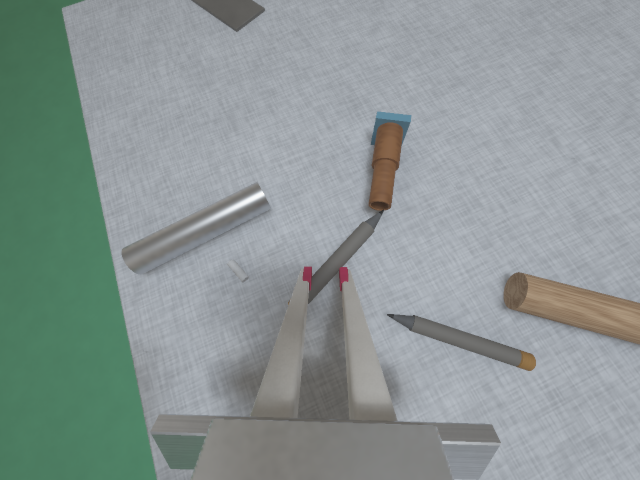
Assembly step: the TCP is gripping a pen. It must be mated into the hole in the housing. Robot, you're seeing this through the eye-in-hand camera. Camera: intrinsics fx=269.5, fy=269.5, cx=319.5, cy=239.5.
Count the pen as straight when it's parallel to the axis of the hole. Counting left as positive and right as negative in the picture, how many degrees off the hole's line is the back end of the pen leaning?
31.9°

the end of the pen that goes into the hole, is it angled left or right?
right

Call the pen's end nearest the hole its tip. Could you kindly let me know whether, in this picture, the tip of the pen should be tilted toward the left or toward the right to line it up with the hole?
The tip should be tilted toward the left.

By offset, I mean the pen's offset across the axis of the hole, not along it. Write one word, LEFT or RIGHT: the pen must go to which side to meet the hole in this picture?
LEFT

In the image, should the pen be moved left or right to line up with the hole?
Left
